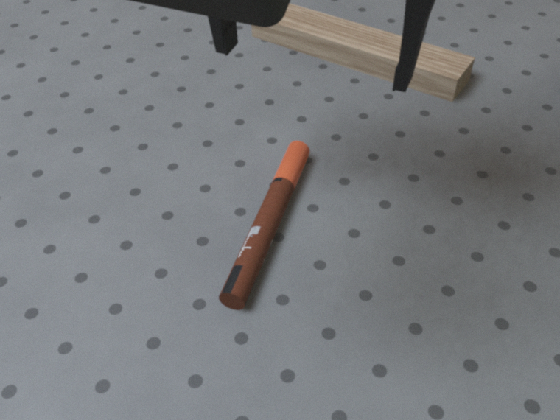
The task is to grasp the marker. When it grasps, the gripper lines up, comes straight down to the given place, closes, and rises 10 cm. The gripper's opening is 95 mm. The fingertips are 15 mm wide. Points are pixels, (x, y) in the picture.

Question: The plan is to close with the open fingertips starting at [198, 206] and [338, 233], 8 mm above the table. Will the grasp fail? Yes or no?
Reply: No
